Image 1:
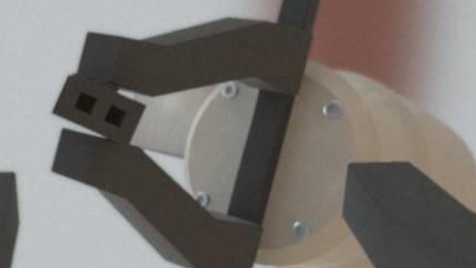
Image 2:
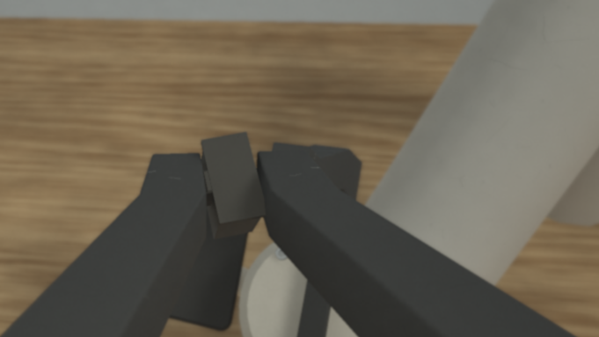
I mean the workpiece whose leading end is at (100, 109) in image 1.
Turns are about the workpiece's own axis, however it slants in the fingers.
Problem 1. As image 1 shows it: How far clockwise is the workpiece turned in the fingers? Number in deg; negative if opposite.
9
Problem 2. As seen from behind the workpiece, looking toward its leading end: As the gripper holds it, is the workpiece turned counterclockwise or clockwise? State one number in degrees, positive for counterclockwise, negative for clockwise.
9
